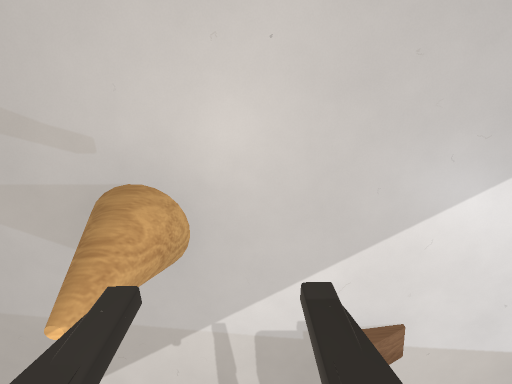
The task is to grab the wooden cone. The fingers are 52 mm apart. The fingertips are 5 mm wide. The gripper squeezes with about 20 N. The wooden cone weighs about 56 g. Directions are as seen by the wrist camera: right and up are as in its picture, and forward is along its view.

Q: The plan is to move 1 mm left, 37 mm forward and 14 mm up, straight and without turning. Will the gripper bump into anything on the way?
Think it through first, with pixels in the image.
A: Path of the gripper's tip: (221, 292) to (230, 232)
Height above the table: 81 mm to 42 mm
Nothing is in the way.
Answer: No

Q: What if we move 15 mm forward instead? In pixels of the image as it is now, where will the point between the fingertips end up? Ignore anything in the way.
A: (226, 276)

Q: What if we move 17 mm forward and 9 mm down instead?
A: (227, 298)

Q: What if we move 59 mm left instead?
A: (41, 292)

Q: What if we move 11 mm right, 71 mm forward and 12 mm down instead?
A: (254, 265)

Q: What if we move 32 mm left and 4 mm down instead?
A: (123, 305)

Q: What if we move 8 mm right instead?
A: (244, 292)
